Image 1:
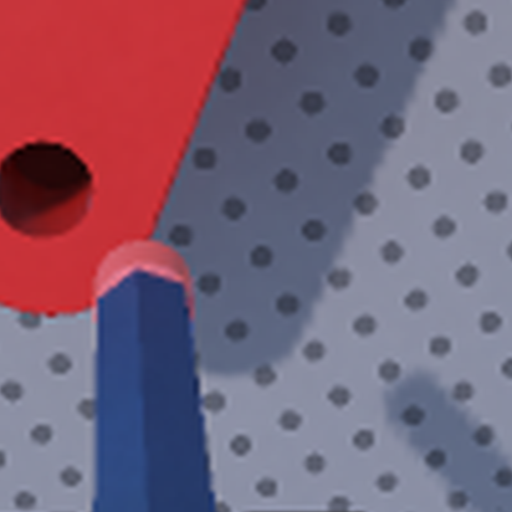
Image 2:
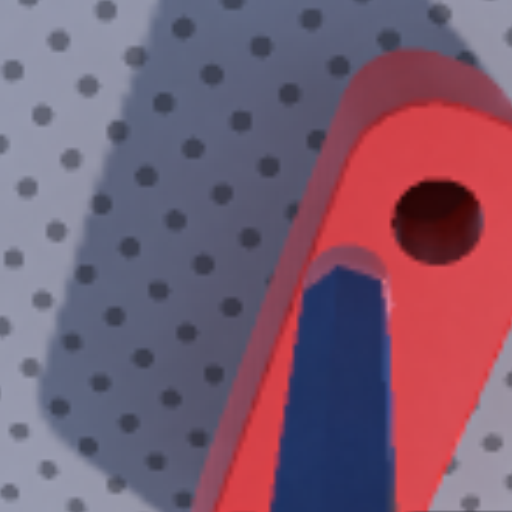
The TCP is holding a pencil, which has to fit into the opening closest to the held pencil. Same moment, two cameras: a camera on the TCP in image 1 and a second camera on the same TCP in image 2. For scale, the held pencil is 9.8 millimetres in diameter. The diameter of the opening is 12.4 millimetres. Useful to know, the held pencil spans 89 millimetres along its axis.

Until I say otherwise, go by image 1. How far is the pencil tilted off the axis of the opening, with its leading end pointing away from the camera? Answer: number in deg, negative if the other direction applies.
-1

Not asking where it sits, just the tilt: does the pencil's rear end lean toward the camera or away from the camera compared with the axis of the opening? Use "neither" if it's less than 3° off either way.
neither

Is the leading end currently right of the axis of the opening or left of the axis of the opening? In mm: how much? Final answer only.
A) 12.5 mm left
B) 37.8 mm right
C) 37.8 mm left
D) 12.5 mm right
D
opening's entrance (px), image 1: (42, 190)
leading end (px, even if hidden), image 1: (143, 281)
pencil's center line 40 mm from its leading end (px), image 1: (153, 463)
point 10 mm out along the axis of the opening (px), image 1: (36, 213)
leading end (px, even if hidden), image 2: (347, 283)
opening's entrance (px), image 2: (437, 222)
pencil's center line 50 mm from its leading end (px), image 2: (337, 474)
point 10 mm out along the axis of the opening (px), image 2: (443, 243)
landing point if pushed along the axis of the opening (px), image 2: (344, 212)
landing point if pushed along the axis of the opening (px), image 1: (145, 199)

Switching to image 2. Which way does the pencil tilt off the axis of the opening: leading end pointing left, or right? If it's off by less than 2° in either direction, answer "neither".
neither
